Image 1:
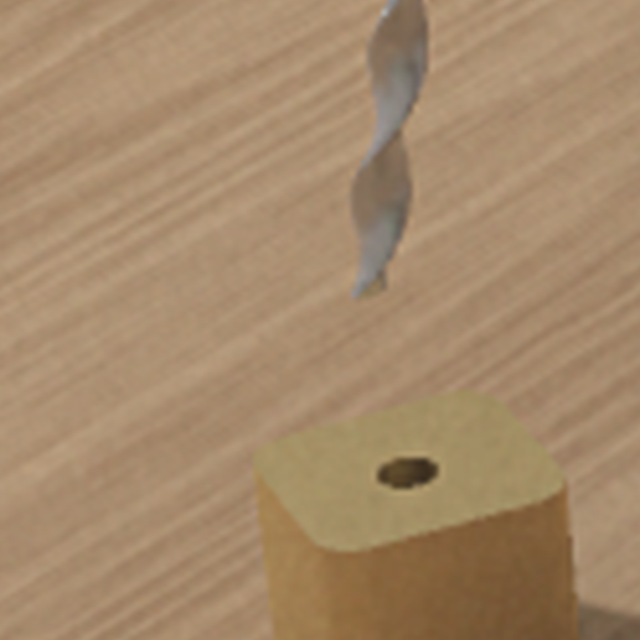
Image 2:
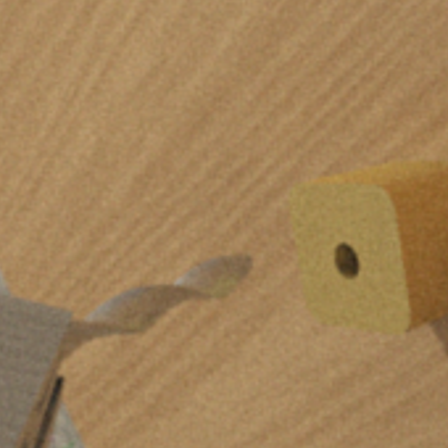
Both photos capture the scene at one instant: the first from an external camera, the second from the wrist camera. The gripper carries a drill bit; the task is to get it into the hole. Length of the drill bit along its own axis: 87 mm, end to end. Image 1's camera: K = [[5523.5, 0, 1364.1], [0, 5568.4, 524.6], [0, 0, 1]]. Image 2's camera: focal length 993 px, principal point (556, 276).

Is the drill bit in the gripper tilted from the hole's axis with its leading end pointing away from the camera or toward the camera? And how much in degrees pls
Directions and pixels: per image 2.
Away, 11 degrees

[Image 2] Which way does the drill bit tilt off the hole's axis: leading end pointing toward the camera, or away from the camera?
Away

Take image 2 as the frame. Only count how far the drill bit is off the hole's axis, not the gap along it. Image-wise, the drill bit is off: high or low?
High

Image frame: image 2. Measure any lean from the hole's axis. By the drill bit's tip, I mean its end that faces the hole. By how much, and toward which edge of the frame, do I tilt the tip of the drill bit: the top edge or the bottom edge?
4° toward the bottom edge

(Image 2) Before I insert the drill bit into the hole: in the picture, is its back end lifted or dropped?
Dropped

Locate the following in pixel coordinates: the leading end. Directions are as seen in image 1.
(369, 288)

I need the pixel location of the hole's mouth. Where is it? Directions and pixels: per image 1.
(408, 472)

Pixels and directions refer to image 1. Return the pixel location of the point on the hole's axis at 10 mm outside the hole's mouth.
(399, 391)

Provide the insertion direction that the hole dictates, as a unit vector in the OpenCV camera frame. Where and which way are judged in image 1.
[0.00, 0.86, 0.51]

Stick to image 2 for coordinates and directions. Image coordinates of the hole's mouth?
(346, 261)

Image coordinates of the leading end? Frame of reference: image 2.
(242, 268)

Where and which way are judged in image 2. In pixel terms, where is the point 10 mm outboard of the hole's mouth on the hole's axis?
(302, 275)

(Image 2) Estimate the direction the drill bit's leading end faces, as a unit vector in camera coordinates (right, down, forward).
[0.43, -0.29, 0.86]

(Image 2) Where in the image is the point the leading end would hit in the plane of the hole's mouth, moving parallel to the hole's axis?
(340, 239)

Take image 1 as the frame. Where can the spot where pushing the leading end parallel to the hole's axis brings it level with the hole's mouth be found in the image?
(388, 458)
